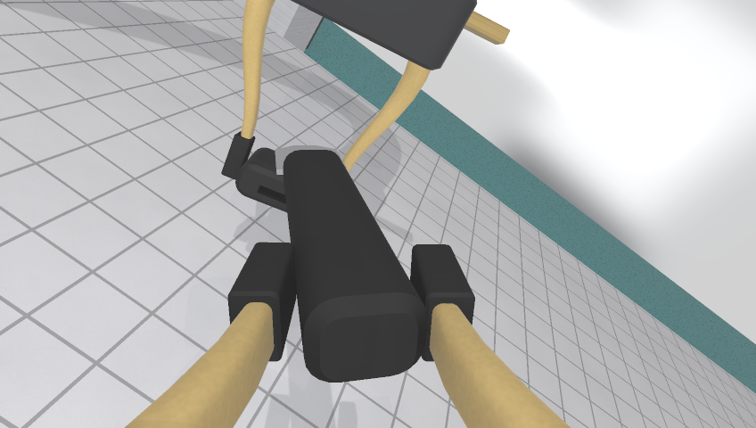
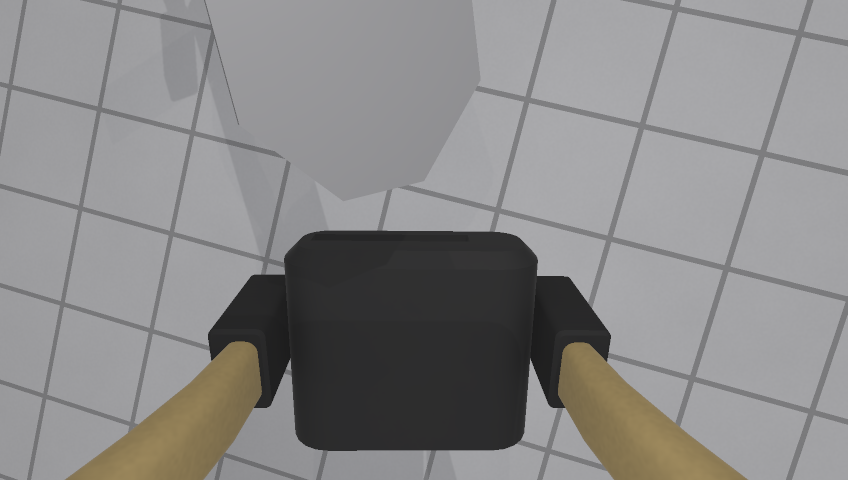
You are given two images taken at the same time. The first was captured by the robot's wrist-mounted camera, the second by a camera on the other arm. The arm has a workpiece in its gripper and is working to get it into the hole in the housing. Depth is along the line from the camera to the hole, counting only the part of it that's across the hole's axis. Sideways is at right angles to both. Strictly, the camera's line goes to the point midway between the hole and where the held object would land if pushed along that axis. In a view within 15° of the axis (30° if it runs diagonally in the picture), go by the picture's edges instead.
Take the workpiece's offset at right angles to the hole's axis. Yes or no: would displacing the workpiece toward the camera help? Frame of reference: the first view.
No
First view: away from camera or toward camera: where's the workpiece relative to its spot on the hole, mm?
toward camera, 27.4 mm
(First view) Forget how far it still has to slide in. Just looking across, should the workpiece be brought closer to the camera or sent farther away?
farther away
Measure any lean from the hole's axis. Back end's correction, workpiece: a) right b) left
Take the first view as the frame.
b
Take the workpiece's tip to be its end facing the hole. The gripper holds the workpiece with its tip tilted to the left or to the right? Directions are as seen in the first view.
The tip is tilted to the left.
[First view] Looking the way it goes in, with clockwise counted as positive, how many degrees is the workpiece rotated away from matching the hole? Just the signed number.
-22
